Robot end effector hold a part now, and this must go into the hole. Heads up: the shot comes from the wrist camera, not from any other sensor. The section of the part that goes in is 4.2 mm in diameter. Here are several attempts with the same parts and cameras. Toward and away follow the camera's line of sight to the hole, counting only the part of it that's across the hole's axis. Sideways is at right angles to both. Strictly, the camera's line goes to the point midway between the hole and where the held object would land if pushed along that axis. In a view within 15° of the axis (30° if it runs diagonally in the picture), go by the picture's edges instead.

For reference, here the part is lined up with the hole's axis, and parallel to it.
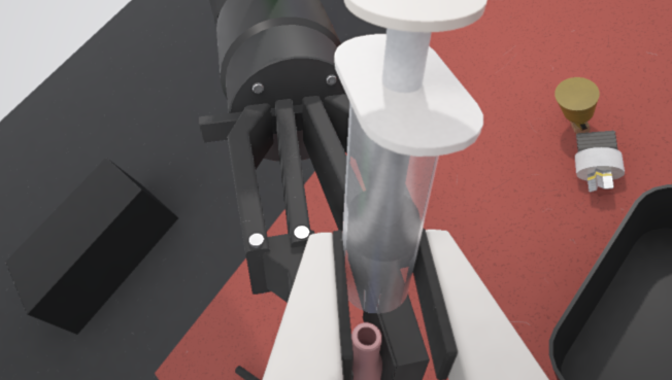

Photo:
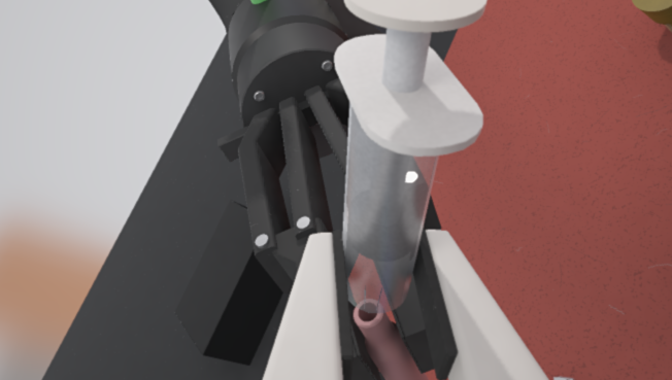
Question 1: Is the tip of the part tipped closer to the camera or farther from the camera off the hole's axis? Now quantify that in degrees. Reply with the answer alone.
9° farther
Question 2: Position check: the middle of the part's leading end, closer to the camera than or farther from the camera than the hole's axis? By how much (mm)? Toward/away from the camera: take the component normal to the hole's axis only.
1.4 mm closer
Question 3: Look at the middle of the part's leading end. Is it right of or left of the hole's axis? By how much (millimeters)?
1.3 mm right
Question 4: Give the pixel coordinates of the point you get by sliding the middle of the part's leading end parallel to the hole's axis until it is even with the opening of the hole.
(374, 313)

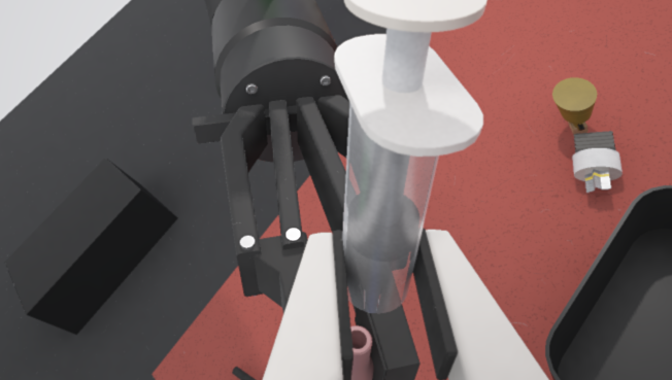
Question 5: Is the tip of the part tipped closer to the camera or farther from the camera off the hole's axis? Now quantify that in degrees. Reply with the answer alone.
0°
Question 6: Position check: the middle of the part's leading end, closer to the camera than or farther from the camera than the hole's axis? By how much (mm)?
1.5 mm farther
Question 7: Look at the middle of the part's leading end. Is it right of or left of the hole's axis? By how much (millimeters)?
2.5 mm right
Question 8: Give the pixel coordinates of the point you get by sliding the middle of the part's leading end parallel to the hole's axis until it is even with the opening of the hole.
(366, 335)

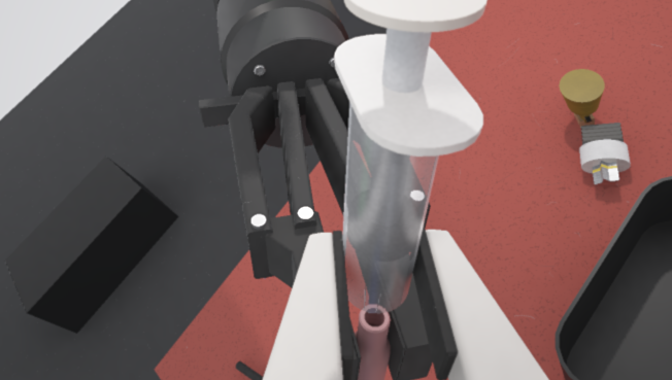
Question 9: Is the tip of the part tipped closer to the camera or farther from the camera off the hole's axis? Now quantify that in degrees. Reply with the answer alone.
0°
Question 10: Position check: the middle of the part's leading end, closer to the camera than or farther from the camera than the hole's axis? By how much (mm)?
0.7 mm closer
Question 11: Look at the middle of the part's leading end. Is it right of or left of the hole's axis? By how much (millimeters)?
1.3 mm left
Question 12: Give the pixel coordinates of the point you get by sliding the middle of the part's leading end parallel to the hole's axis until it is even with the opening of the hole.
(369, 318)

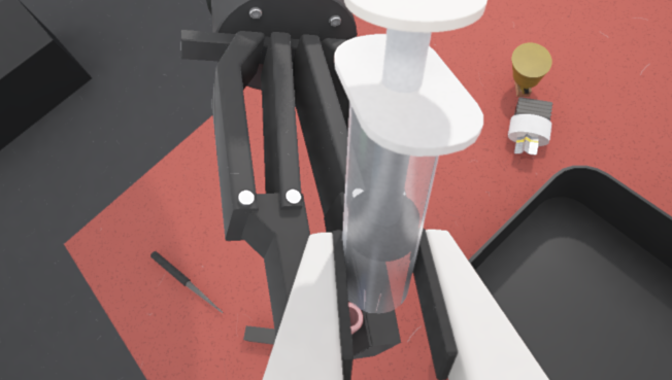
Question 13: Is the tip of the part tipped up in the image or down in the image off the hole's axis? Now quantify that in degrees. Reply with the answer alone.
14° down
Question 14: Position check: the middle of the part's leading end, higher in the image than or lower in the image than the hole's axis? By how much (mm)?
1.9 mm lower
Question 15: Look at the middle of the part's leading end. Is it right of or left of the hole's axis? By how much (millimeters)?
0.2 mm right
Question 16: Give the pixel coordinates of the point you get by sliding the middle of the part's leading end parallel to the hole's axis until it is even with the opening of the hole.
(350, 323)
